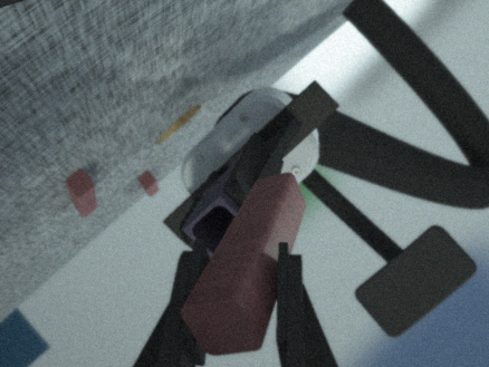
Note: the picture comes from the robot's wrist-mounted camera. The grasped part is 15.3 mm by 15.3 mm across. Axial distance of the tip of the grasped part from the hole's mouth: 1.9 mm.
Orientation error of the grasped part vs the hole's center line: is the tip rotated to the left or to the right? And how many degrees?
5 deg right
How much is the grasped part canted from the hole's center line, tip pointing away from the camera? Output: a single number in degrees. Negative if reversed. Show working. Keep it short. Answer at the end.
If it were straight, the grasped part would be seen about 20° from end-on
It's seen about 28° from end-on
Its tail end leans 28 - 20 = 8° further from the camera, so its tip points nearer to the camera
=> -8
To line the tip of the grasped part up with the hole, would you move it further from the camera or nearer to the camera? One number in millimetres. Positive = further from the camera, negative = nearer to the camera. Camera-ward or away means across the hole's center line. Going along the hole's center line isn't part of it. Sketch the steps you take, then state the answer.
Tip at (280,195), hole at (221,233)
Gap along the axis ≈ 1.9 mm
Pushed straight in, it lands at (280,193)
Its miss has a component of 55.9 px nearer to the camera
Scale that way ≈ 2.53 px/mm
Offset = 55.9 / 2.53 = 22.1 mm
=> 22.1
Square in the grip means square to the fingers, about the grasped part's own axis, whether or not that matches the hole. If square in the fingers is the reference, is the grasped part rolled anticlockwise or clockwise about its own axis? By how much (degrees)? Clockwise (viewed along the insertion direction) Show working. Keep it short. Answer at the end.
Across its tip, its midline runs from (260,200) to (300,189)
Square in the fingers, that would run from (258,193) to (301,196)
So it's rolled about 21° anticlockwise
=> 21 deg anticlockwise
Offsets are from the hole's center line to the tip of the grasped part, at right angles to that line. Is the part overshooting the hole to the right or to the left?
right
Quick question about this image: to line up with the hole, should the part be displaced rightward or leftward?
It should be displaced leftward.
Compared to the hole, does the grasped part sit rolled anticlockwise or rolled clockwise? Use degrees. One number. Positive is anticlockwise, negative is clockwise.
-24
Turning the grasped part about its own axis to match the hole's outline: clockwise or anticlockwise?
anticlockwise
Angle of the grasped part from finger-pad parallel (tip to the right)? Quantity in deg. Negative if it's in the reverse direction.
8
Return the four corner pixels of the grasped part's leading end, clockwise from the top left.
(252,181), (292,170), (308,208), (268,218)
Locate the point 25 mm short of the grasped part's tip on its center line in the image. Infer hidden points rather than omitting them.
(264,229)
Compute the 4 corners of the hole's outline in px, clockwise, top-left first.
(188,230), (219,201), (254,235), (222,262)
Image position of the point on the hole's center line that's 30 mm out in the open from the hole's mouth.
(205,271)
